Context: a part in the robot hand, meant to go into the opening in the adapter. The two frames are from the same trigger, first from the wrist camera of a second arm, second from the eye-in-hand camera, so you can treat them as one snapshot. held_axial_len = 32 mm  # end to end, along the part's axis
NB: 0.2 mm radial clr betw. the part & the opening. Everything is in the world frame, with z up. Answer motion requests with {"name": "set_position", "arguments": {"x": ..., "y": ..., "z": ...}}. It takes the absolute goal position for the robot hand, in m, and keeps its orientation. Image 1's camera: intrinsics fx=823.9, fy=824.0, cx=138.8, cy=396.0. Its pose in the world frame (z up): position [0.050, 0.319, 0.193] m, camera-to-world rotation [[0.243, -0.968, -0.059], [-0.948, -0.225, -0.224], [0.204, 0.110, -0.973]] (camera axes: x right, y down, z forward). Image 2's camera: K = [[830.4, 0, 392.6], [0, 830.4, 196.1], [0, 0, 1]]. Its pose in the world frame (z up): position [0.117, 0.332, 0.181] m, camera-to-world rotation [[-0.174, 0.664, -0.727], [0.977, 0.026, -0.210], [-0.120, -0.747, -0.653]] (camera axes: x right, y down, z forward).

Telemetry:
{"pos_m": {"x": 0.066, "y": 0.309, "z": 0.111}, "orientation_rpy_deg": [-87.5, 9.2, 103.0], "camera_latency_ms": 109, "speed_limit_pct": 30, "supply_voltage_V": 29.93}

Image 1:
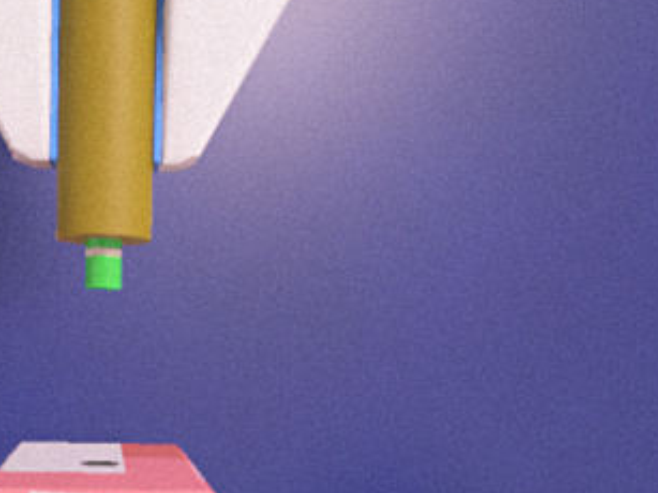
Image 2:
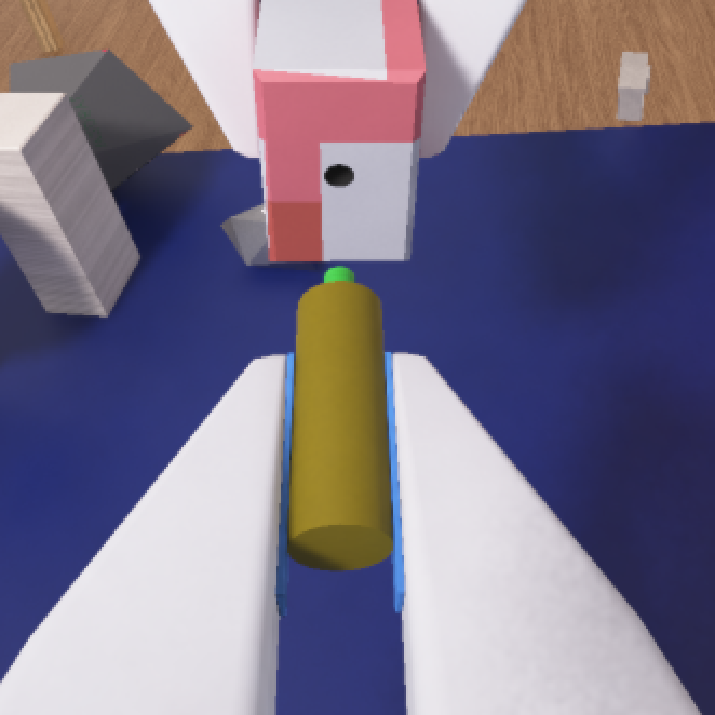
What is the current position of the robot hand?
{"x": 0.066, "y": 0.309, "z": 0.111}

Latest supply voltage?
29.93 V

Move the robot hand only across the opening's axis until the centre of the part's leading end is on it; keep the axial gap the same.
{"name": "set_position", "arguments": {"x": 0.066, "y": 0.309, "z": 0.111}}
